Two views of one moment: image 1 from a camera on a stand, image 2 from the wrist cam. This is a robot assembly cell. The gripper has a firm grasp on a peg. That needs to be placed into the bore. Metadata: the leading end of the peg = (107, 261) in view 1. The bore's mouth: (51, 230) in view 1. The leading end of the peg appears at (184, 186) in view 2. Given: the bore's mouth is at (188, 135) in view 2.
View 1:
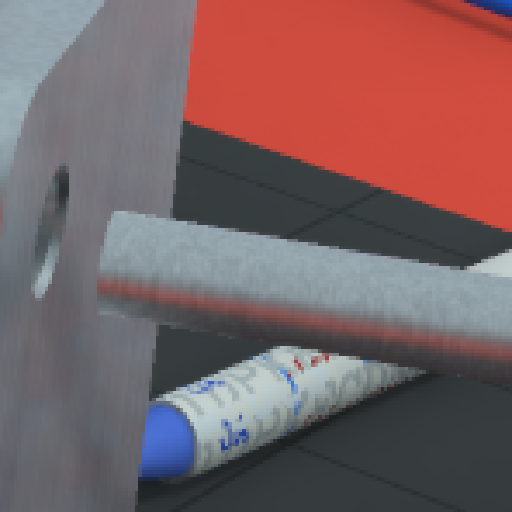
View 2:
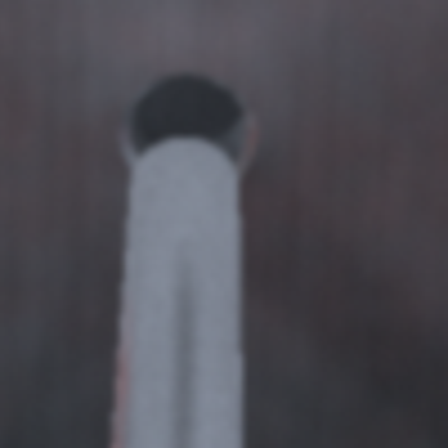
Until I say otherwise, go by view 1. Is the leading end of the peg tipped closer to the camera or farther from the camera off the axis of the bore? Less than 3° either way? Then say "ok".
ok
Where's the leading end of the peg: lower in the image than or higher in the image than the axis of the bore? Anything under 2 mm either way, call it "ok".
ok
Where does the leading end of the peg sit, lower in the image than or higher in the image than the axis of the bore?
Lower
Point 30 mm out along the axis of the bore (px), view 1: (422, 302)
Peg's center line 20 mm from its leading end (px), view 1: (356, 304)
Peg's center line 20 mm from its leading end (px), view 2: (180, 337)
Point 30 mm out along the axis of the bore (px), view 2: (170, 364)
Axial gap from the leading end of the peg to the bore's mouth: 4.9 mm
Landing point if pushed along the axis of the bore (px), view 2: (187, 154)
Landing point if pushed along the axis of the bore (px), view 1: (48, 250)
